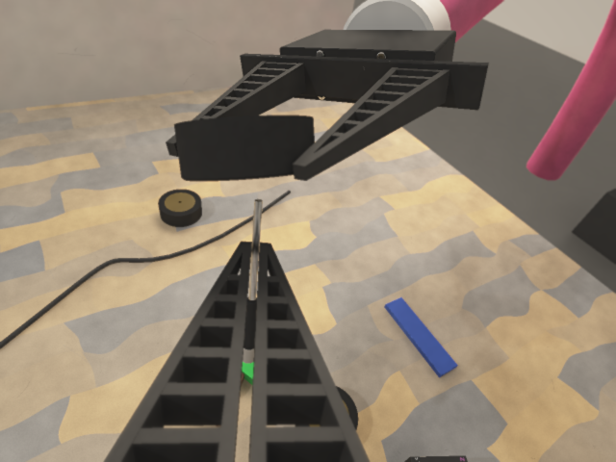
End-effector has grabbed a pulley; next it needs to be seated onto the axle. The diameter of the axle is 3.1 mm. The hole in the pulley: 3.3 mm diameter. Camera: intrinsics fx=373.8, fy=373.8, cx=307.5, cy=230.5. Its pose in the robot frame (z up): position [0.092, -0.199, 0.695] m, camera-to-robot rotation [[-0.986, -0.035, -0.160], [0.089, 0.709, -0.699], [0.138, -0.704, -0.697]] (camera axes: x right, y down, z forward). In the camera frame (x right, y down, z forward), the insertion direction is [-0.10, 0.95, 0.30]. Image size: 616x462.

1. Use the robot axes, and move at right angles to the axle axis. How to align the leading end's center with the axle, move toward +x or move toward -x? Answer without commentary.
-x
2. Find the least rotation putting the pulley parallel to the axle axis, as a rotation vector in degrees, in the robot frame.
[-6, -8, -4]
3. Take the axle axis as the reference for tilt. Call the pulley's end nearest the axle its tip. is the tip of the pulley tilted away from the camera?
no
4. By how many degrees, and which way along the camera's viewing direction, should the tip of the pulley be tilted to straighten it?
6° away from the camera
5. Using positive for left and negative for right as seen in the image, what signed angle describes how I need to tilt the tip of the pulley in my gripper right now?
9°
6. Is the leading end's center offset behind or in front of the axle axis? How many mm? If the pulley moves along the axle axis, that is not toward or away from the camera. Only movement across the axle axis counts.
In front, 1.6 mm
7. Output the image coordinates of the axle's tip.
(258, 199)
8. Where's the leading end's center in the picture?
(250, 174)
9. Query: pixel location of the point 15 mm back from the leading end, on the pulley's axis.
(246, 131)
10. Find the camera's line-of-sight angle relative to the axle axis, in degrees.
77°
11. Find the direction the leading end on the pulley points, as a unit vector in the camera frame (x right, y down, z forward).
[0.06, 0.97, 0.22]
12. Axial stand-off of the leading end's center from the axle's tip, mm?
9.5 mm
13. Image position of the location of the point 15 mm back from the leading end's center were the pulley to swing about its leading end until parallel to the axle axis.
(252, 131)
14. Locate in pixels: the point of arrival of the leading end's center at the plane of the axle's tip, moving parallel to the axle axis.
(249, 200)
